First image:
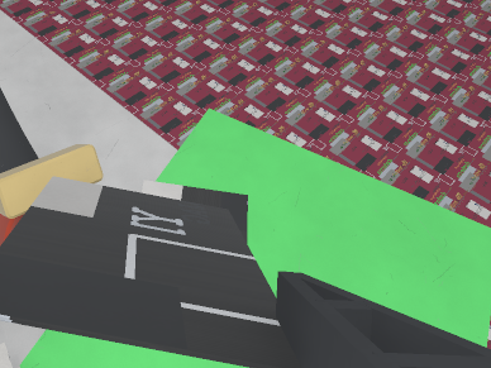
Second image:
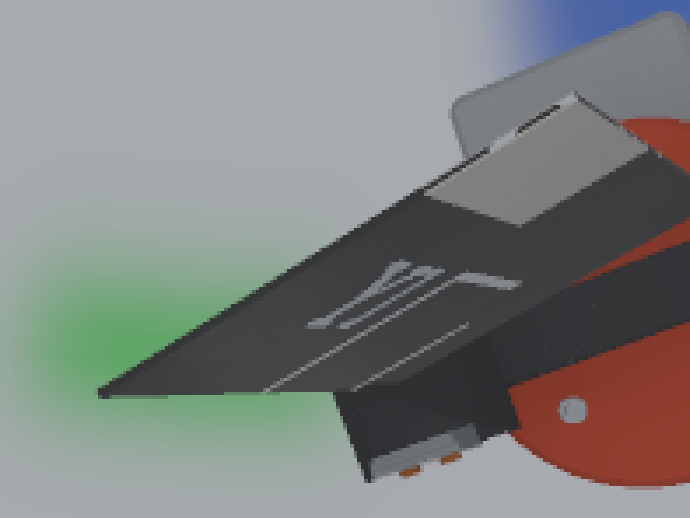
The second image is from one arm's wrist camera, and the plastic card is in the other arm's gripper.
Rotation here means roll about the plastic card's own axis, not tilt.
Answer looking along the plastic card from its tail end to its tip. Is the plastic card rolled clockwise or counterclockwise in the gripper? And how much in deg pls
8° clockwise
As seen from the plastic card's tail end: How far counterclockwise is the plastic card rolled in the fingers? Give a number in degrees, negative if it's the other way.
-8
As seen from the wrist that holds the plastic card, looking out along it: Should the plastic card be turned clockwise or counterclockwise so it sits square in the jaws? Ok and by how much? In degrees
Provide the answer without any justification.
8° counterclockwise
